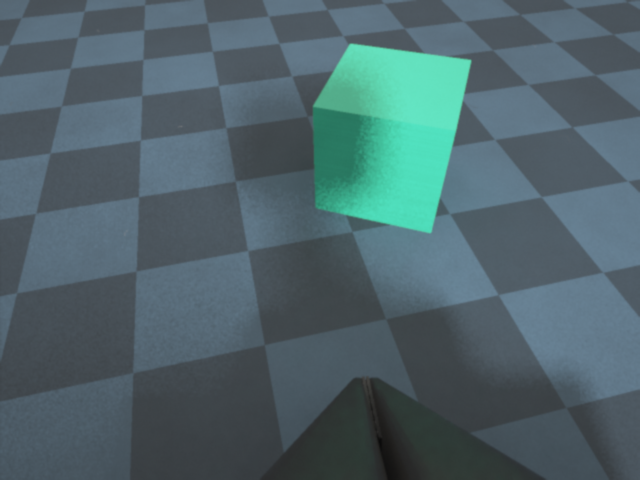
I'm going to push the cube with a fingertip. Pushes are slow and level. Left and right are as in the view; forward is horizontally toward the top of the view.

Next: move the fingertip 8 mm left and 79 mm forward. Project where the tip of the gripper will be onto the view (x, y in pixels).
[327, 183]

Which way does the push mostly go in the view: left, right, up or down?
up

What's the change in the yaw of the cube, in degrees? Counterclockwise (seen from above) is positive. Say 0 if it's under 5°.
-18

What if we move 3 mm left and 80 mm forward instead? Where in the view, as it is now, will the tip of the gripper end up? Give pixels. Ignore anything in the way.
[342, 181]

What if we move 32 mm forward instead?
[357, 295]
